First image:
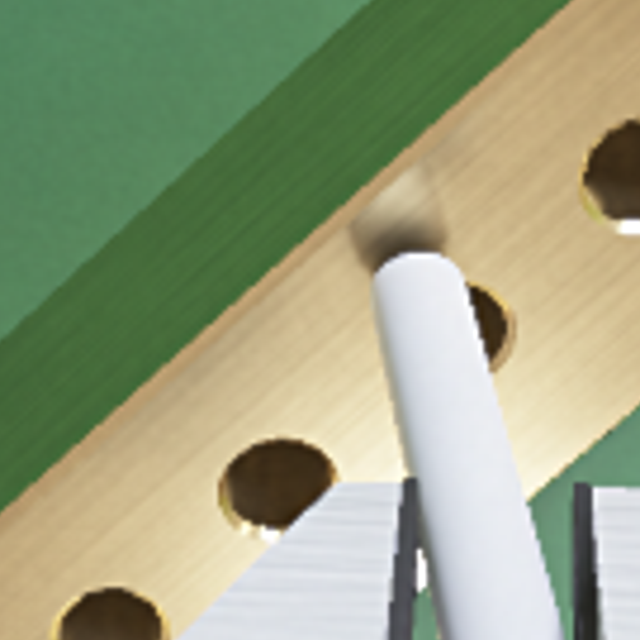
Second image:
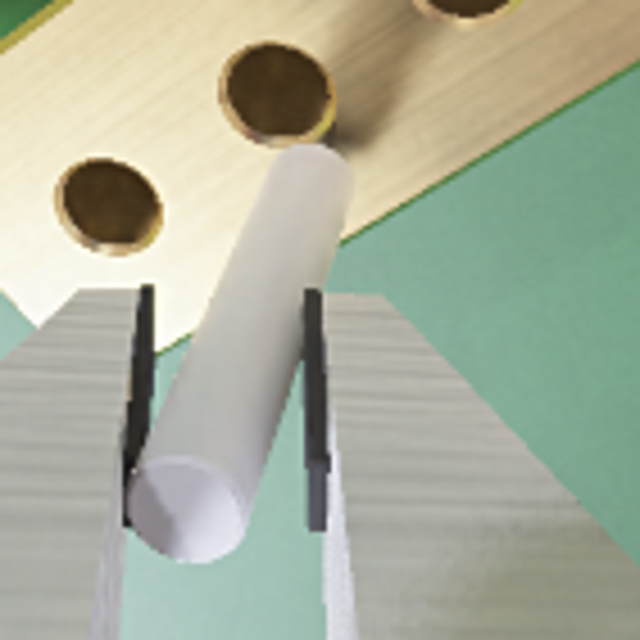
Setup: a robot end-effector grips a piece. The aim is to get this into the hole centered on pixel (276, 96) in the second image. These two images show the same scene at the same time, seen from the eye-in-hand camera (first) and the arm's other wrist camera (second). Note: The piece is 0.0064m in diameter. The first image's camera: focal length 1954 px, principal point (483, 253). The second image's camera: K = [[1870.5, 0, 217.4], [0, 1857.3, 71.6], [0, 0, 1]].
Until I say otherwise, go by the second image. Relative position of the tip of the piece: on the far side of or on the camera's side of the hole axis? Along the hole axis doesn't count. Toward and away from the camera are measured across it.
far side
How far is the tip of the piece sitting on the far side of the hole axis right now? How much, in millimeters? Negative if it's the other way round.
4.1
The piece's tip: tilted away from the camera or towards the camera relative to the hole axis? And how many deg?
away, 6 degrees
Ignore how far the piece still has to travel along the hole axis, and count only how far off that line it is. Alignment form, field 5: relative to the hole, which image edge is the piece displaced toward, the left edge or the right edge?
Right edge
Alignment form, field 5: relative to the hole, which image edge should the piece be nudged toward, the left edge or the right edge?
Left edge
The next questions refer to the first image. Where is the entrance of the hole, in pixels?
(455, 336)
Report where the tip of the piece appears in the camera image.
(416, 290)
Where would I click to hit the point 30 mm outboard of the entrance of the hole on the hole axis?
(552, 605)
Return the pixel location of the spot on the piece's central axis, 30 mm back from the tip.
(493, 606)
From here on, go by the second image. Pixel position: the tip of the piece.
(311, 183)
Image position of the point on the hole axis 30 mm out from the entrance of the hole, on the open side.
(172, 331)
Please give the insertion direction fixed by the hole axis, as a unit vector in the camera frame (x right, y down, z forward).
[0.23, -0.44, 0.87]
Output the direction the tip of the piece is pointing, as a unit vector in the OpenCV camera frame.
[0.20, -0.35, 0.91]
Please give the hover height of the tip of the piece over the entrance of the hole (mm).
2.6 mm
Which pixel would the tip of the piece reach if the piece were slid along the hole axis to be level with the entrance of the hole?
(317, 165)
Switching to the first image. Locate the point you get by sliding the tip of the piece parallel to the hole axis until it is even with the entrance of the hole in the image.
(410, 272)
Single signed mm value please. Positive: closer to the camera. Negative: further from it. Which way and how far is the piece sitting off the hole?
6.0
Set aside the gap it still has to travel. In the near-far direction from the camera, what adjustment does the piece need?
Move it farther from the camera.
